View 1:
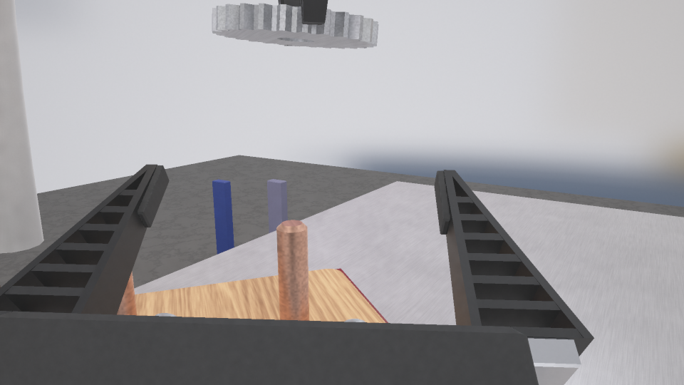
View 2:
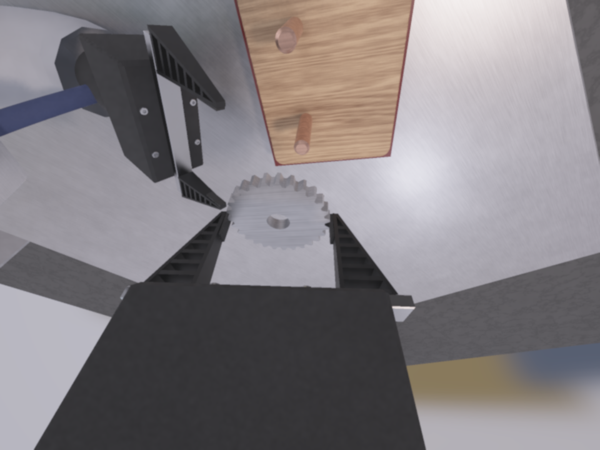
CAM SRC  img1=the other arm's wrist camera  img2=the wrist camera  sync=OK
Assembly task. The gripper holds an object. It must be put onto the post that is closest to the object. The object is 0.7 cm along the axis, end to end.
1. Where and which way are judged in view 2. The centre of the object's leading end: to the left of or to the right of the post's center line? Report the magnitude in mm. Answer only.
left, 6.8 mm

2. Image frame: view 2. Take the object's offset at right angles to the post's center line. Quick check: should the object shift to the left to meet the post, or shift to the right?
It should shift to the right.

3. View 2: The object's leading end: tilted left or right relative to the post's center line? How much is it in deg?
left, 1 degree

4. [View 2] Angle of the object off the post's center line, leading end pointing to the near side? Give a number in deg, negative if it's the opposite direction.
+4

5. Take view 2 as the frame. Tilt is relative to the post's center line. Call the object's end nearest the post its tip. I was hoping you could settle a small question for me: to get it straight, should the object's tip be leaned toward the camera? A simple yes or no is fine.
No

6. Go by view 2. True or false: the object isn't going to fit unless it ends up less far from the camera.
True

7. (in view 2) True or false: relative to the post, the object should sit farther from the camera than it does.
False
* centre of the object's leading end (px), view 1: [295, 40]
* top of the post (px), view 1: [291, 223]
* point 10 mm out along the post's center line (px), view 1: [291, 199]
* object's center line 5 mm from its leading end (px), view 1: [296, 25]
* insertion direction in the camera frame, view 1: [0.00, 0.97, 0.24]
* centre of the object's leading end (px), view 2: [279, 212]
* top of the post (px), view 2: [301, 148]
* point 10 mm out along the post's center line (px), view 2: [300, 155]
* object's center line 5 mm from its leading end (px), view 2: [278, 218]
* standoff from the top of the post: 71.6 mm
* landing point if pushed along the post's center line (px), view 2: [292, 151]
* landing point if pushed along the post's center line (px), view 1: [300, 228]
